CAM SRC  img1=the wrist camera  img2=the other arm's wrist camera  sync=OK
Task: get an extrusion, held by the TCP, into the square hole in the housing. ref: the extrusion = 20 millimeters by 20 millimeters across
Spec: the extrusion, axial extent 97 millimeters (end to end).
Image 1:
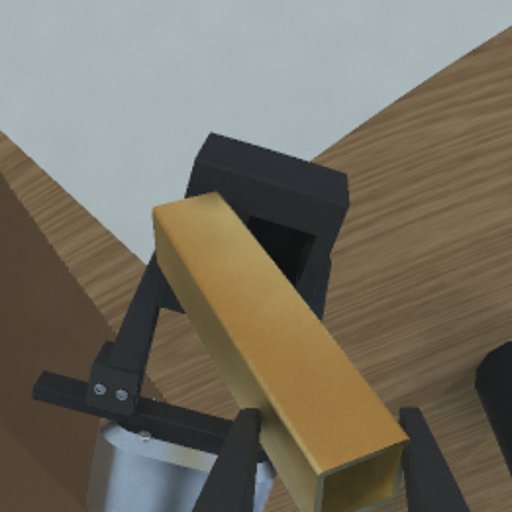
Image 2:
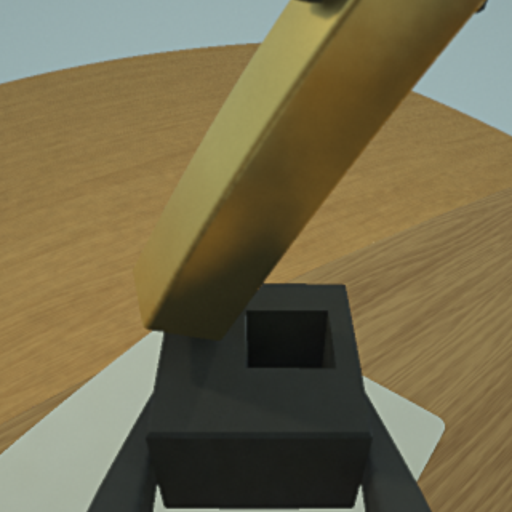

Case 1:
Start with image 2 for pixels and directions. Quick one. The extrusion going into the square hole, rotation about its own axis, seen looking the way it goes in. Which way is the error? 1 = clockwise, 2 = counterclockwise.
2
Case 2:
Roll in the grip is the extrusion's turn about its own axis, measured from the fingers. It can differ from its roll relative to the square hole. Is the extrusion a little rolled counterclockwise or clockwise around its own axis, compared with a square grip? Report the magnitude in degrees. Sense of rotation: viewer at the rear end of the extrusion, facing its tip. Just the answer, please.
5° clockwise
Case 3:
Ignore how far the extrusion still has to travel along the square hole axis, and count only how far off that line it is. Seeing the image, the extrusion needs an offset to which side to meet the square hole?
The right
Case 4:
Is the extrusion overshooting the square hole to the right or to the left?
left
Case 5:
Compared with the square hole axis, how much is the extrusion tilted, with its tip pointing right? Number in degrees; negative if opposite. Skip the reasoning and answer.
-30
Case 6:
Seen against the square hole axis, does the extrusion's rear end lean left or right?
right
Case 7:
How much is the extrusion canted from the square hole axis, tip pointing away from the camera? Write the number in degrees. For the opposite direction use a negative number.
3
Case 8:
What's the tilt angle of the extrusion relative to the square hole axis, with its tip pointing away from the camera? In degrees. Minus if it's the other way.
3
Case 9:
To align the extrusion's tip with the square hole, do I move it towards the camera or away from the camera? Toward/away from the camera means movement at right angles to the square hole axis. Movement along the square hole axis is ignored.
towards
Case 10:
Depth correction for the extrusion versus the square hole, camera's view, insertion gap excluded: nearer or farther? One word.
nearer
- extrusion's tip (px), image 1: (188, 228)
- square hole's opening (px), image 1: (273, 255)
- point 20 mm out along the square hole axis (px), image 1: (268, 286)
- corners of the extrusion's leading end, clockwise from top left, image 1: (151, 207), (220, 190), (222, 248), (157, 266)
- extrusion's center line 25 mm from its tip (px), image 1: (219, 276)
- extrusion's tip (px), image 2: (177, 303)
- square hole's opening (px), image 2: (289, 337)
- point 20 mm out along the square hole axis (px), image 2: (292, 266)
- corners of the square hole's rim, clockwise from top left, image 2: (246, 310), (328, 310), (336, 368), (244, 368)
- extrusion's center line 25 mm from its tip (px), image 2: (227, 221)
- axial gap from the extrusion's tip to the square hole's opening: 7 mm
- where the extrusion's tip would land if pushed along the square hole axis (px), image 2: (180, 326)
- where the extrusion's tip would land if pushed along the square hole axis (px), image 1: (192, 218)
